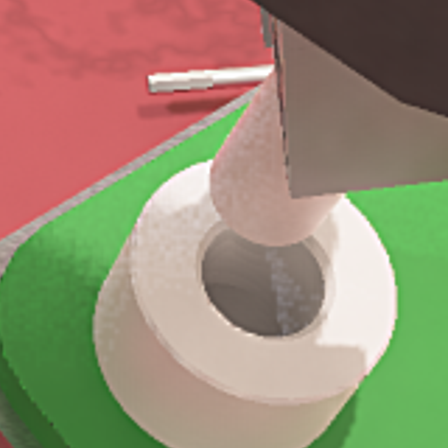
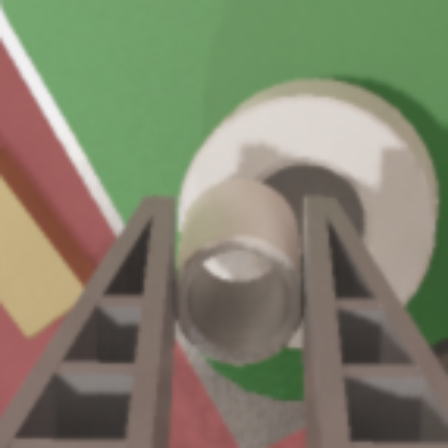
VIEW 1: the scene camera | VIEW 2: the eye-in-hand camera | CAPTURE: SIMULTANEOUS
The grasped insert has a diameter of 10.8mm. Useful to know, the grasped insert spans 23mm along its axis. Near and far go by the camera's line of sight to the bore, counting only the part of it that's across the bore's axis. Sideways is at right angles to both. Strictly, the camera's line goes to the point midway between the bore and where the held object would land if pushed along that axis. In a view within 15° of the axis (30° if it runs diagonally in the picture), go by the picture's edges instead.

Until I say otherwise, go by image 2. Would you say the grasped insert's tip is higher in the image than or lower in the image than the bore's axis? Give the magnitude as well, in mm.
0 mm
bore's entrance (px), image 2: (305, 224)

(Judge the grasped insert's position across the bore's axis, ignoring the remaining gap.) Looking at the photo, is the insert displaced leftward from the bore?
Yes

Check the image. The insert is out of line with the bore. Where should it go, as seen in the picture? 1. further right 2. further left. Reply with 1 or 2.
1
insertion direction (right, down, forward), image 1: [-0.24, 0.51, 0.83]
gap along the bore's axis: 5 mm
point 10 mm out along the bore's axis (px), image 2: (296, 245)
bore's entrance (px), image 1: (266, 275)
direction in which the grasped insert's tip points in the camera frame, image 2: [0.02, -0.17, 0.99]
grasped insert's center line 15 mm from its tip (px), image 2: (239, 276)
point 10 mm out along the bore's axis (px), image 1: (302, 219)
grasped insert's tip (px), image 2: (239, 236)
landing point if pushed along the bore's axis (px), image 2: (245, 225)
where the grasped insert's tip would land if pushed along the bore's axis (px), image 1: (250, 218)
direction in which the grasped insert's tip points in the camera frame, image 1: [-0.22, 0.41, 0.88]
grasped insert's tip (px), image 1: (269, 188)

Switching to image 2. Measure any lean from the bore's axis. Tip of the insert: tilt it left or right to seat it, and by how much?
Right by 6°

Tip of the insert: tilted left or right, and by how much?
Left by 6°

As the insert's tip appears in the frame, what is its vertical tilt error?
Tip tilted up

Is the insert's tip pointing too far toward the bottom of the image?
No
